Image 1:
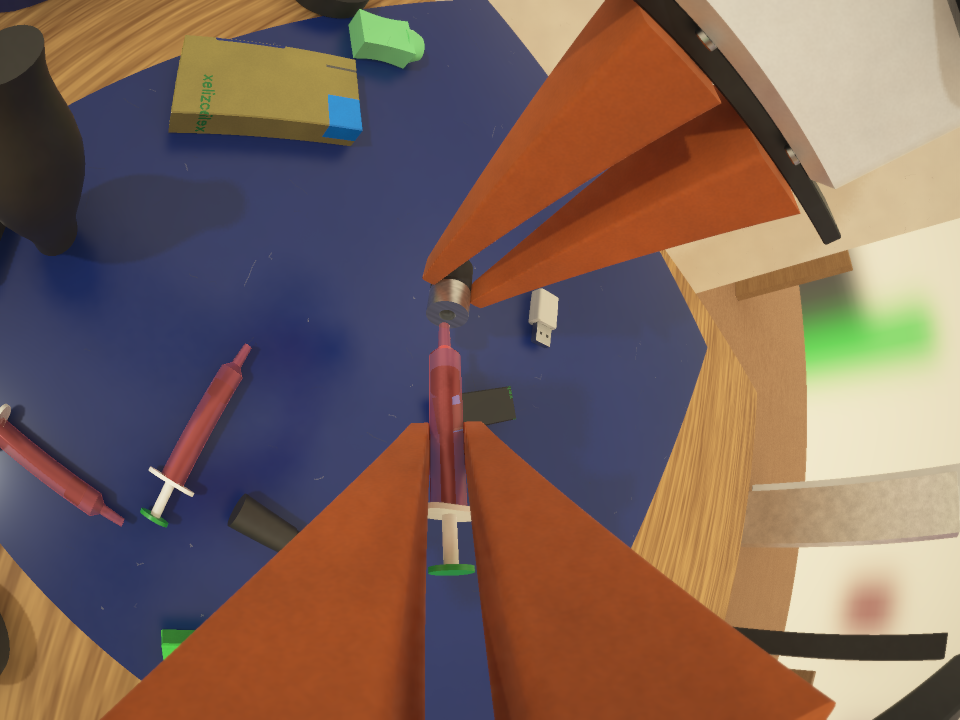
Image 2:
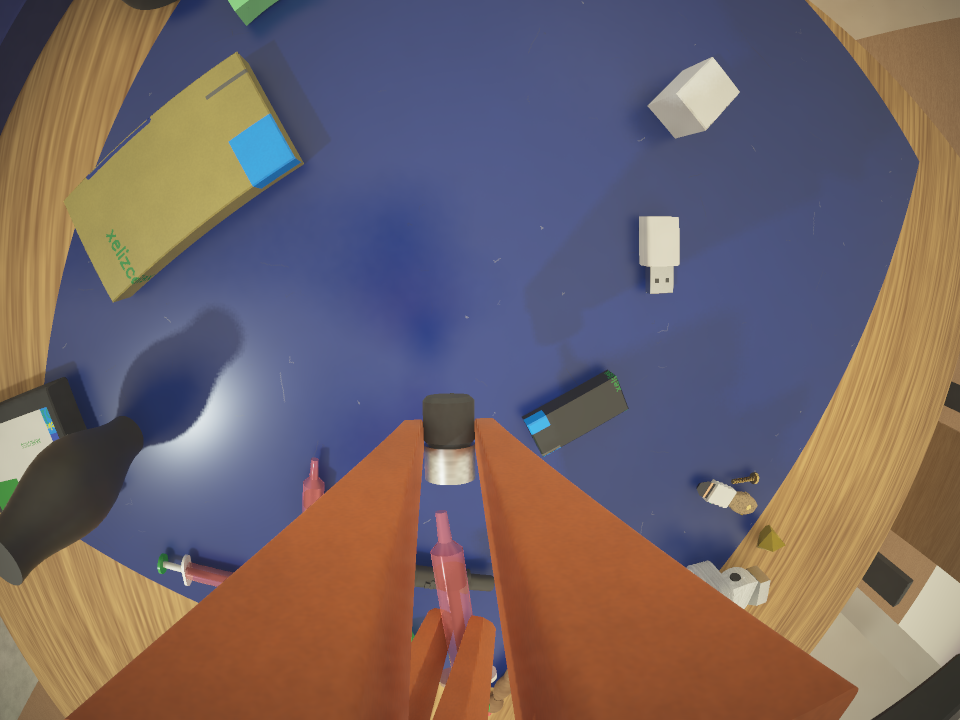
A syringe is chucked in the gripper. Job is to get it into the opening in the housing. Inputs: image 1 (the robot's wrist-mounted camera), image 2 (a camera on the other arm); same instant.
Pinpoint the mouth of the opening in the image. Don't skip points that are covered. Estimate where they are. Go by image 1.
(447, 315)
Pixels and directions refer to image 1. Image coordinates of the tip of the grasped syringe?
(444, 325)
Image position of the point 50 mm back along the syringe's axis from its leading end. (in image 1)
(447, 476)
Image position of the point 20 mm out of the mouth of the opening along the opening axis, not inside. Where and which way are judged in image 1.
(440, 364)
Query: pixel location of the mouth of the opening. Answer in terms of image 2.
(450, 477)
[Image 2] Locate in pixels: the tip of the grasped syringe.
(440, 511)
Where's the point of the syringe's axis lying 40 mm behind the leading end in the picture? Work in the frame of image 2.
(459, 628)
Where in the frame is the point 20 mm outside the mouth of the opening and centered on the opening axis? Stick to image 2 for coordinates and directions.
(452, 539)
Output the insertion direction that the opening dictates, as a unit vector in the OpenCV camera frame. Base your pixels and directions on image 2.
[-0.02, -1.00, -0.05]
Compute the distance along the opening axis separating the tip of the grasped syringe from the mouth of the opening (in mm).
8.9 mm
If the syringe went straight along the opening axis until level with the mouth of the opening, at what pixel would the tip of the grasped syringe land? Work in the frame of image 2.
(439, 482)
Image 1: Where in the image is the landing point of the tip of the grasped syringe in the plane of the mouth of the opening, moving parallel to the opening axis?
(446, 304)
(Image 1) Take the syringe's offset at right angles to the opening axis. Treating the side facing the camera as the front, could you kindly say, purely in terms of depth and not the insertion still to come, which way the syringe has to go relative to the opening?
Toward the back
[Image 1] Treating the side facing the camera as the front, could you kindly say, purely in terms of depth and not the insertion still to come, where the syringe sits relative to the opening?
In front of it
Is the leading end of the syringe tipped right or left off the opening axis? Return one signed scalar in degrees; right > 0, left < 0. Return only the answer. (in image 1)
-7
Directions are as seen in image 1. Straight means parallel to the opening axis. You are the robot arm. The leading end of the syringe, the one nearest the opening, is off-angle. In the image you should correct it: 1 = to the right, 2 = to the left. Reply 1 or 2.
1
